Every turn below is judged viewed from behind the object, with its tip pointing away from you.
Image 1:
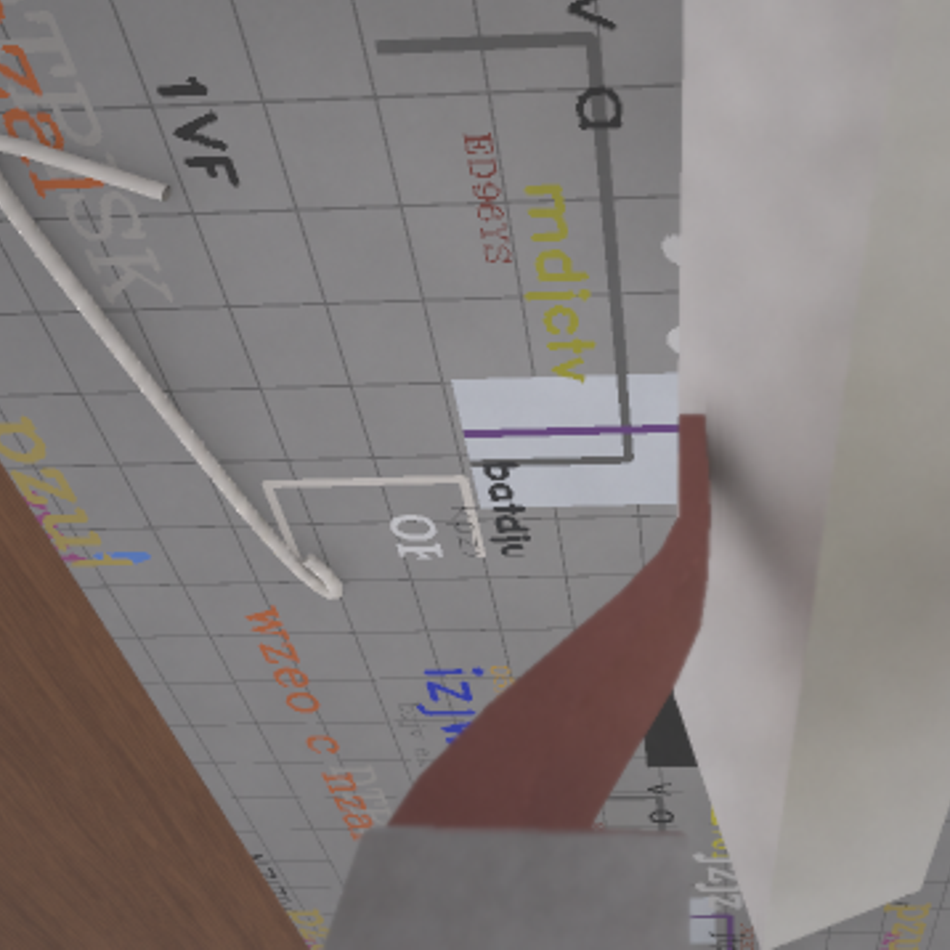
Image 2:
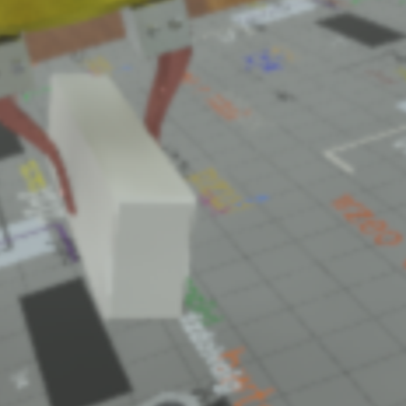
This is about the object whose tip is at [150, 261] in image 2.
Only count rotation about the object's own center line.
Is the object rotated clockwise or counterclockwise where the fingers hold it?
counterclockwise

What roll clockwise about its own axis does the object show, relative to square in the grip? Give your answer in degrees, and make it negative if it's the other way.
-18
